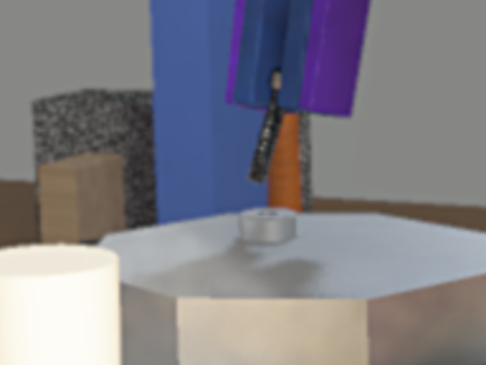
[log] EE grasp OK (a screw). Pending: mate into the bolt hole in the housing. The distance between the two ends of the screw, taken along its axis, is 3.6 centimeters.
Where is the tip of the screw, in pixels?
(255, 179)
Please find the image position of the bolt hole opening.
(267, 213)
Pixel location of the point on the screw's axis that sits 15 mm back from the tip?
(269, 135)
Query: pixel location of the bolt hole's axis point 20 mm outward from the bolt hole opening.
(265, 147)
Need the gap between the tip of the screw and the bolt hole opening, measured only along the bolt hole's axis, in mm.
9.9
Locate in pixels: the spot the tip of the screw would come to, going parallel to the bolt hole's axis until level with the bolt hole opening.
(256, 212)
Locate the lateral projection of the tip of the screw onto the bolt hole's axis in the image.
(266, 181)
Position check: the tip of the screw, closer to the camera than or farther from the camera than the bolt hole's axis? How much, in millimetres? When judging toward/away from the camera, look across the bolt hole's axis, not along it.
Can't tell exactly from this view: somewhere between 9.0 mm closer and 9.0 mm farther. A closer look or another angle would help.
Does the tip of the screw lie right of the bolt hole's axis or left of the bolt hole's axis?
Left
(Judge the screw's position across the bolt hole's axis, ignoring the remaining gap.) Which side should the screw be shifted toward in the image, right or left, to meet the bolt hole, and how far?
Right, 3.2 mm
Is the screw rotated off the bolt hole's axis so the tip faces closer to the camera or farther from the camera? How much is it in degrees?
Can't tell exactly from this view: somewhere between 1° closer and 30° farther. A closer look or another angle would help.
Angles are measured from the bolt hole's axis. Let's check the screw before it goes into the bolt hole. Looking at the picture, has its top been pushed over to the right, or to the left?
Right
